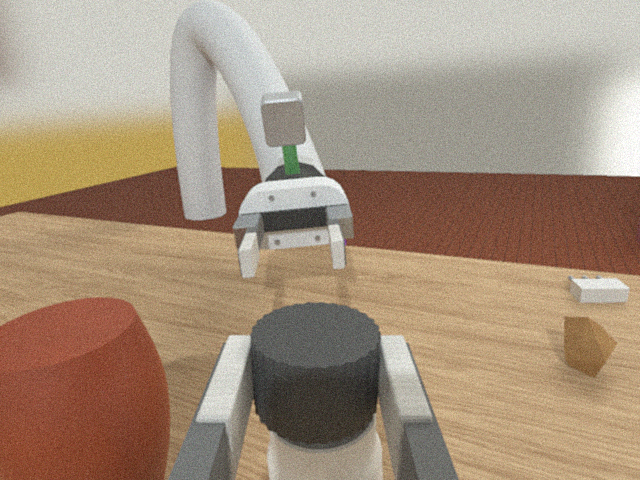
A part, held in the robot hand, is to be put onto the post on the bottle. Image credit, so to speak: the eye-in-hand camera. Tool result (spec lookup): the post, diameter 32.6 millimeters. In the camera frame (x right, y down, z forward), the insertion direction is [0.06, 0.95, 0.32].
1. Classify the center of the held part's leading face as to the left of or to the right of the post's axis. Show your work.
Leading end at (315, 398), post at (321, 409)
Gap along the axis ≈ 3.9 mm
Pushed straight on, it lands at (316, 409)
Its miss has a component of 4.8 px left
Scale that way ≈ 3.3 px/mm
Offset = 4.8 / 3.3 = 1.5 mm
=> Left
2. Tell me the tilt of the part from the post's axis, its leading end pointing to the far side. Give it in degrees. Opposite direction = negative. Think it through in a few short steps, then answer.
If it were straight, the part would be seen about 51° from end-on
It's seen about 52° from end-on
Its top leans 52 - 51 = 1° to the far side, so its leading end points to the near side
=> -1
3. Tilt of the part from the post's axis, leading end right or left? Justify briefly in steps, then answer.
Leading end at (315, 398)
20 mm back along its center line: (315, 339)
If it were straight, that would be at (311, 340)
The difference has a component of 4.1 px right
At about 3.49 px/mm, that's 4.1 / 3.49 = 1.2 mm
Its top leans asin(1.2 / 20) = 3° that way, so its leading end points left
=> Left
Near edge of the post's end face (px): (324, 449)
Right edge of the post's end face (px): (372, 405)
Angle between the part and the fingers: 90°
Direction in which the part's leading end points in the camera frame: [0.00, 0.95, 0.30]
